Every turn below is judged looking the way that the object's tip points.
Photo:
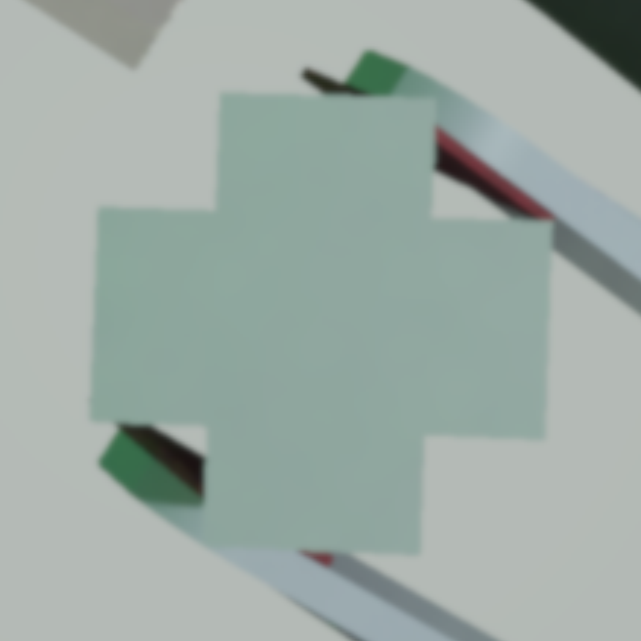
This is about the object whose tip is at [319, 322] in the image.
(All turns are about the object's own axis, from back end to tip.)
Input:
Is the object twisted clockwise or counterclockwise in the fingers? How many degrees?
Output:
clockwise, 31°
